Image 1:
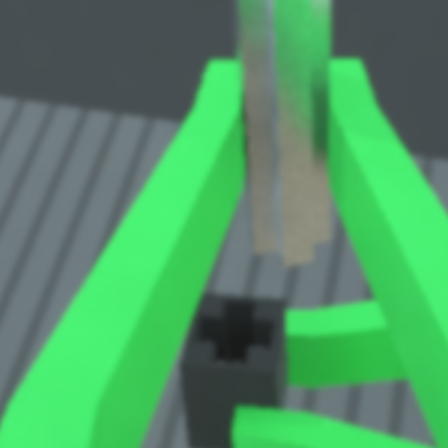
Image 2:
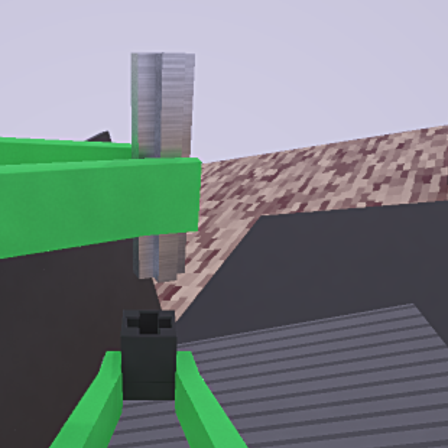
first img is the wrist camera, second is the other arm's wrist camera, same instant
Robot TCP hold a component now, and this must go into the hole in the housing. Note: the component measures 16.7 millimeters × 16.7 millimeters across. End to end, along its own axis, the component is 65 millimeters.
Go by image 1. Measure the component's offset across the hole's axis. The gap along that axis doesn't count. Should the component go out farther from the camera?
No
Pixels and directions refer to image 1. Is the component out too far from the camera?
Yes
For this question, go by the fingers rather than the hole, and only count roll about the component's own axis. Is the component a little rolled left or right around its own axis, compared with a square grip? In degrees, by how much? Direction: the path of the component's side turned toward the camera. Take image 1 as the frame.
right, 13°
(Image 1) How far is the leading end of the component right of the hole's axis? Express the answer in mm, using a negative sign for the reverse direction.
12.8
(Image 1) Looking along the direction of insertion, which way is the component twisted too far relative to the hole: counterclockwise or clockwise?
counterclockwise
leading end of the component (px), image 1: (289, 237)
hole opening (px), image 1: (234, 329)
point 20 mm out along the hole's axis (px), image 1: (231, 268)
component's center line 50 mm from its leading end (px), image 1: (282, 40)
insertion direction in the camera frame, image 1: [0.02, 0.83, 0.56]
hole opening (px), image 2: (148, 322)
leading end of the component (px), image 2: (158, 272)
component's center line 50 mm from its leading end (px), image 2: (161, 114)
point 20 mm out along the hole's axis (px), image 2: (148, 276)
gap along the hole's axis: 27.2 mm
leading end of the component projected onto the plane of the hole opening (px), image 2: (157, 338)
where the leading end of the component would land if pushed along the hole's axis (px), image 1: (289, 322)
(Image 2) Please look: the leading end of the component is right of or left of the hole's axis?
right
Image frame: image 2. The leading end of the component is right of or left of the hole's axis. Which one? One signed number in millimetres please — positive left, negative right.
-3.6
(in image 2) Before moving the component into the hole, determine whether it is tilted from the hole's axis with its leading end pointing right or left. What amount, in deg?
0°
